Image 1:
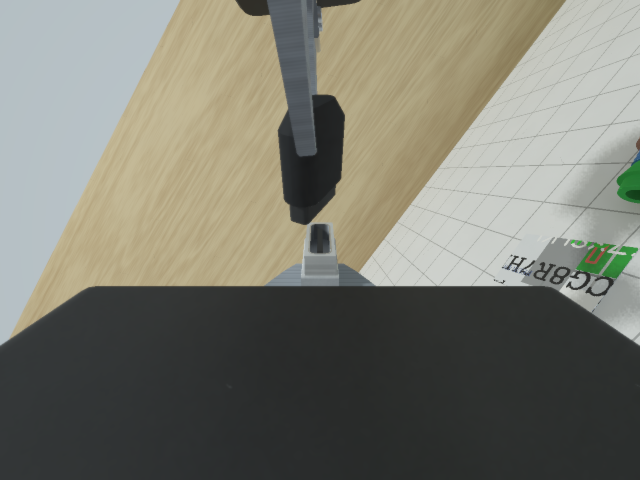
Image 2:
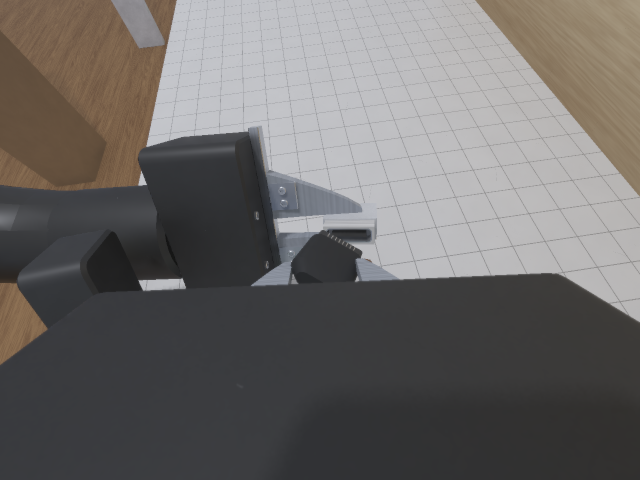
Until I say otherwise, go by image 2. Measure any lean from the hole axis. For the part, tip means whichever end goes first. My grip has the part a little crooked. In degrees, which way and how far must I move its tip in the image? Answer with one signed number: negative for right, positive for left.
10°

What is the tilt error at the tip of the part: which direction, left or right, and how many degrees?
Right, 10°

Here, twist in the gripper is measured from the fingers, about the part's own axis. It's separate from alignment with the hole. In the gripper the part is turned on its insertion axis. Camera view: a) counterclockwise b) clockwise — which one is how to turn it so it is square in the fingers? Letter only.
a

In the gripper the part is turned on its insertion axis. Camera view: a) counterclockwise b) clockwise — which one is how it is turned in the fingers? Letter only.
b

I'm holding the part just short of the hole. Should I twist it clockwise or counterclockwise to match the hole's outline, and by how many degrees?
Counterclockwise, 27 degrees.

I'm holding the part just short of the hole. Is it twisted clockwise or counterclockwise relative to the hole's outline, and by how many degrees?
Clockwise, 27 degrees.

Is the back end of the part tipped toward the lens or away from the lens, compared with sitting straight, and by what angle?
Away from the lens, 3°

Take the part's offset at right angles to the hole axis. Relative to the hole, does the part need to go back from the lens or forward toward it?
Back from the lens, 1.4 mm.

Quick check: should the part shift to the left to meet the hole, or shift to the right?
It should shift to the right.

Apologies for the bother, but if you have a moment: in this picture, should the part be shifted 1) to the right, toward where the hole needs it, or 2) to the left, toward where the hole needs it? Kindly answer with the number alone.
1

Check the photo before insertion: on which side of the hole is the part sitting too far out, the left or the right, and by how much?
The left, 4.0 mm
